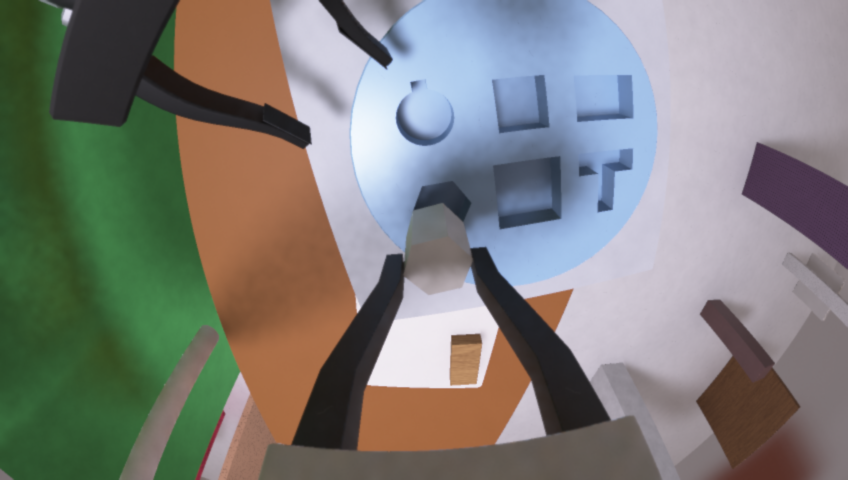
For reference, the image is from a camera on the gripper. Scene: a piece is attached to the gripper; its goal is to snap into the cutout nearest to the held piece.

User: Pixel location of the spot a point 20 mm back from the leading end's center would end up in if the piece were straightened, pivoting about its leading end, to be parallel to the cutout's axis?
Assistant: [435, 243]
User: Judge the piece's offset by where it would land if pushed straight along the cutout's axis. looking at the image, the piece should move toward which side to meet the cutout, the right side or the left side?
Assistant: the right side
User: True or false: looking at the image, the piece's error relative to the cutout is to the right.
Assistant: False
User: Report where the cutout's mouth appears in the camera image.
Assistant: [441, 208]
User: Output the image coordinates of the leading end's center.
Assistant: [434, 229]
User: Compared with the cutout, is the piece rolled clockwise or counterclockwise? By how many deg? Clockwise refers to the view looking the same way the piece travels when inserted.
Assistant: 5° counterclockwise
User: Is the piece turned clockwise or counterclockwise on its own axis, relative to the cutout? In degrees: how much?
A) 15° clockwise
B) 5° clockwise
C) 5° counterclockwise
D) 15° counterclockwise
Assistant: C
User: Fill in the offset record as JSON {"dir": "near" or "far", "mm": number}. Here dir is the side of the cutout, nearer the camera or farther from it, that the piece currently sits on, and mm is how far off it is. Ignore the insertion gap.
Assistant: {"dir": "far", "mm": 11.7}
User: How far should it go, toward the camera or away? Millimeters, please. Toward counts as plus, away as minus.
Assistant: +11.7 mm
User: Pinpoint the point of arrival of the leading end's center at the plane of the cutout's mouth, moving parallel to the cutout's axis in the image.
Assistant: [433, 223]
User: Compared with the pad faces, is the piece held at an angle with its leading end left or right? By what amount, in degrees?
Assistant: 0°
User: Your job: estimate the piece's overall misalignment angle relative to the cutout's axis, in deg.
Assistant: 0
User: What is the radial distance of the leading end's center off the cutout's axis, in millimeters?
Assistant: 13.6
